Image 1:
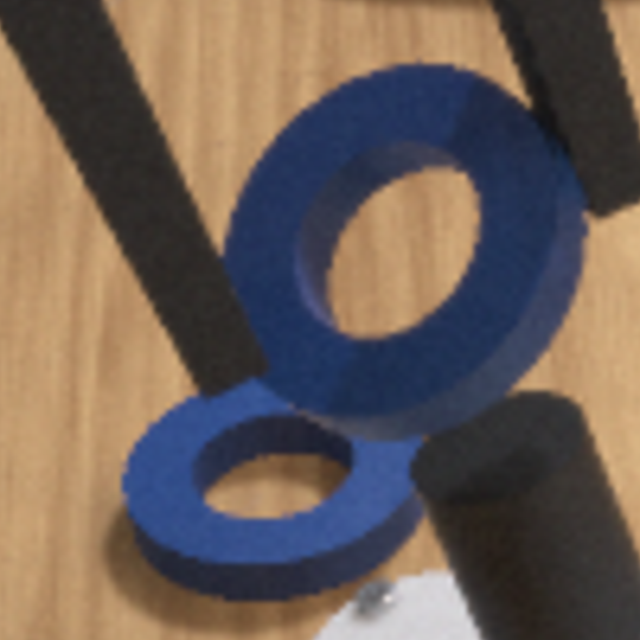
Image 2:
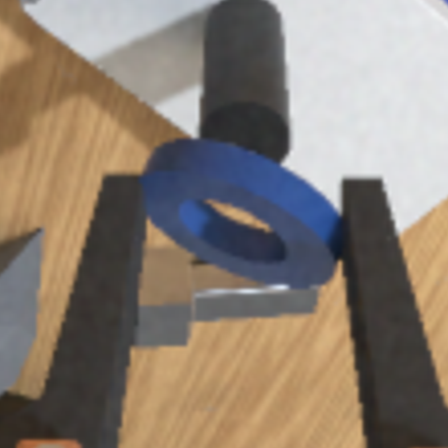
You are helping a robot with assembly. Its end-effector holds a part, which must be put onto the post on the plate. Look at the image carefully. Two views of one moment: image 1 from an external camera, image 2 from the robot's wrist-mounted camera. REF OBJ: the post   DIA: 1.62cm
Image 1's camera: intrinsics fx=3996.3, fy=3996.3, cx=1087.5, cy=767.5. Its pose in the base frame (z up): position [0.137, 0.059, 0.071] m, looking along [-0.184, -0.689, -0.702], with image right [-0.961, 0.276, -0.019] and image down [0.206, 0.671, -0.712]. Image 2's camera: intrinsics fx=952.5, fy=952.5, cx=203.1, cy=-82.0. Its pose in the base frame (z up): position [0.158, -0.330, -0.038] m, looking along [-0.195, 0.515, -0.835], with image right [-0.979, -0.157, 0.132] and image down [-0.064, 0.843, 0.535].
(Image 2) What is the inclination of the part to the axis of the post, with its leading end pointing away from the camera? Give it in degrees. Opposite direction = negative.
-24
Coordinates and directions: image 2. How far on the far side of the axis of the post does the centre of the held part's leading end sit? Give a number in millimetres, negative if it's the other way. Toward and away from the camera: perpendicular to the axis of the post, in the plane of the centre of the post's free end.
-2.7
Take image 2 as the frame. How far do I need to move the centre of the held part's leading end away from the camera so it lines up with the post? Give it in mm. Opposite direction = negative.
2.7
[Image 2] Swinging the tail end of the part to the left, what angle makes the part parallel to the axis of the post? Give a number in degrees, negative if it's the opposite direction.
-21
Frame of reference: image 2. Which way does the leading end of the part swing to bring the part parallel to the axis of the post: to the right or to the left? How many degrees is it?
21 degrees left
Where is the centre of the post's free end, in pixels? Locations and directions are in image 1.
(497, 447)
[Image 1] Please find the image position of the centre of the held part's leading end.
(419, 264)
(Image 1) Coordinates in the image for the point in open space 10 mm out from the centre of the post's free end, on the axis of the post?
(459, 355)
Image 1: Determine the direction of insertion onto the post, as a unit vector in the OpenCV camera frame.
[0.23, 0.74, 0.64]
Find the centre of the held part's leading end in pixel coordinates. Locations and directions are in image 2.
(245, 199)
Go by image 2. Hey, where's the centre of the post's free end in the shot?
(244, 140)
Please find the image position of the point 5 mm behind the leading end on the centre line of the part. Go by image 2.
(233, 228)
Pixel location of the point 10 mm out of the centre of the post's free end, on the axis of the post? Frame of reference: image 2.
(244, 178)
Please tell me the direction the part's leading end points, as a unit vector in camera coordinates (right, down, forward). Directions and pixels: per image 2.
[0.38, -0.70, 0.61]
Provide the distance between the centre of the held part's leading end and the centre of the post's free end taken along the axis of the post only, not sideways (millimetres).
18.1
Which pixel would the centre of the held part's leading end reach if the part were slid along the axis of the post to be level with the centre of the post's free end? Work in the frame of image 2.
(245, 127)
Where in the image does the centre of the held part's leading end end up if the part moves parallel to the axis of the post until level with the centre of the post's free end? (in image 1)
(489, 432)
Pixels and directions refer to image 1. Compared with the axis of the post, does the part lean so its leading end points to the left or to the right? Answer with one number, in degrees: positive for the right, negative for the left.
18
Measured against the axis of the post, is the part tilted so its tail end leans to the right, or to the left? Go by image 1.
Left
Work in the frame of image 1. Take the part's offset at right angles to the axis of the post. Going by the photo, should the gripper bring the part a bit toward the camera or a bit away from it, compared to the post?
A bit toward the camera, 2.7 mm.
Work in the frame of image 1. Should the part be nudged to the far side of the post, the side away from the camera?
No
